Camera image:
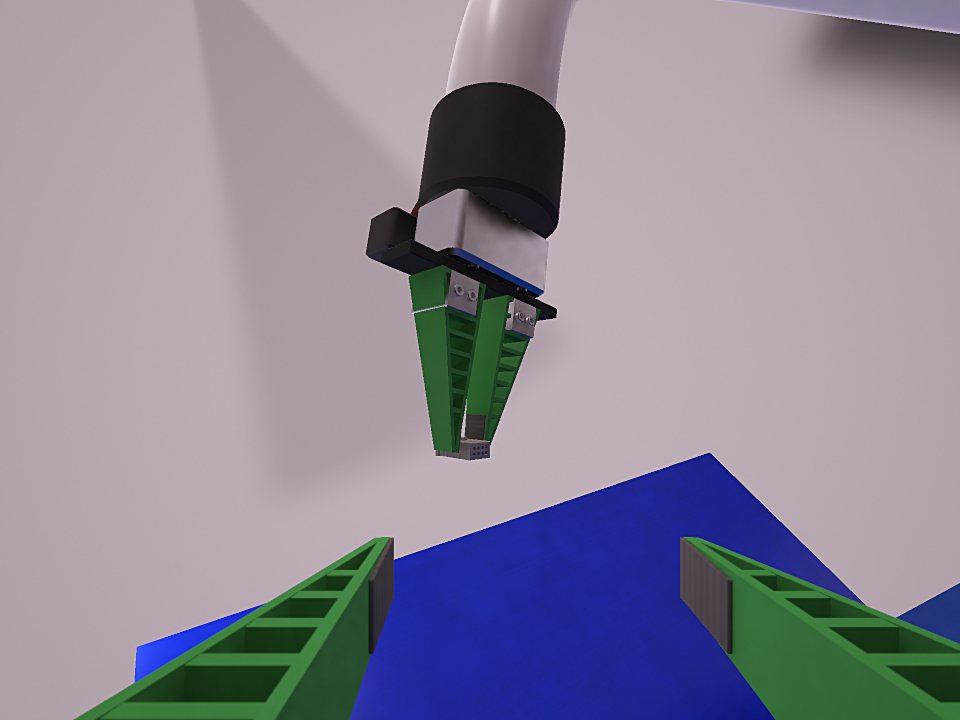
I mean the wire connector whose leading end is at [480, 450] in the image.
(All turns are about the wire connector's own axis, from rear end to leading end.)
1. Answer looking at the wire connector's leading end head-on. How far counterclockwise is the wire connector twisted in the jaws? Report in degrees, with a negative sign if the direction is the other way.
+8
